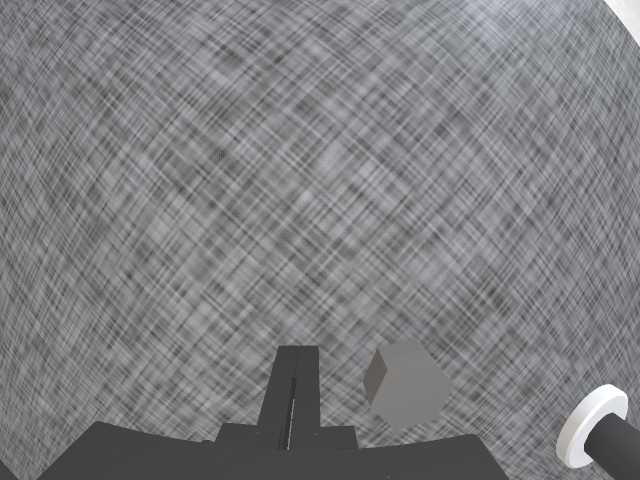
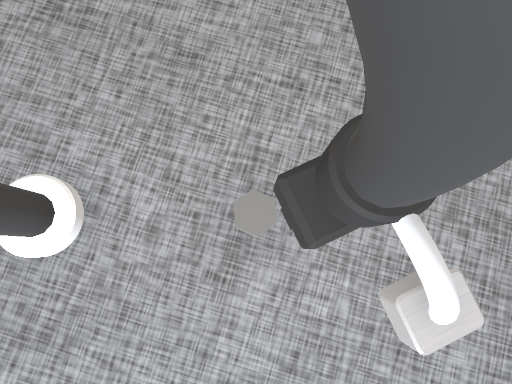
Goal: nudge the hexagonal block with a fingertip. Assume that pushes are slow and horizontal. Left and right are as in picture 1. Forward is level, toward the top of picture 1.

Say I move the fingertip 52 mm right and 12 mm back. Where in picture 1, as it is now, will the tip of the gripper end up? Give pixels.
[389, 372]

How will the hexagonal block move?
It slides, and turns clockwise by about 10° (seen from above).

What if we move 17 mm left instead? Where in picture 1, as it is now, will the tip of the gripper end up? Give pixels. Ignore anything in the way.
[268, 354]

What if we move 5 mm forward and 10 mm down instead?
[299, 340]

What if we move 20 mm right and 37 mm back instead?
[334, 409]

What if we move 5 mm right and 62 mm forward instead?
[306, 243]

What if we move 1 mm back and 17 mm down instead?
[300, 346]
